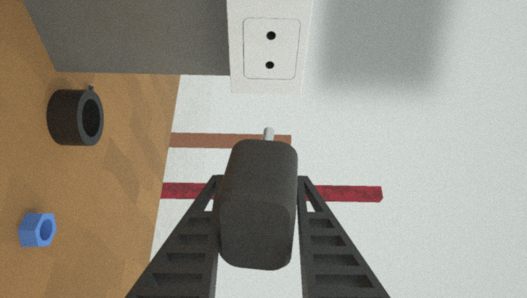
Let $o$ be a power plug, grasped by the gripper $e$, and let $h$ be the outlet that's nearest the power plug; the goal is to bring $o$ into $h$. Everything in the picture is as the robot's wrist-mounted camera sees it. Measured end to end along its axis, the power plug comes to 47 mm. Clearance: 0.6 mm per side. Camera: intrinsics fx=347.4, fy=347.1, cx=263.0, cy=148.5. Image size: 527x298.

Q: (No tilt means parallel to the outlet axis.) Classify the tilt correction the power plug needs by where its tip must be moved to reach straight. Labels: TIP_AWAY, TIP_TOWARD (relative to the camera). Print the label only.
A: TIP_TOWARD
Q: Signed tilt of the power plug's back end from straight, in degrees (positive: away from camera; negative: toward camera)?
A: -11°
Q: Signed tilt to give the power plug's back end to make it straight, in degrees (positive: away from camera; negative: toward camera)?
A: +11°
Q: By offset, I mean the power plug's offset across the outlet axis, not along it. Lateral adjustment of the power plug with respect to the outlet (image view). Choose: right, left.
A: Right
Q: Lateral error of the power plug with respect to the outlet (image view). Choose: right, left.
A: Left
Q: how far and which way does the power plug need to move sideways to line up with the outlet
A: 1.9 mm right
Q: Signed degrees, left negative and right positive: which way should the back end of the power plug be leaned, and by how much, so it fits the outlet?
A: +5°
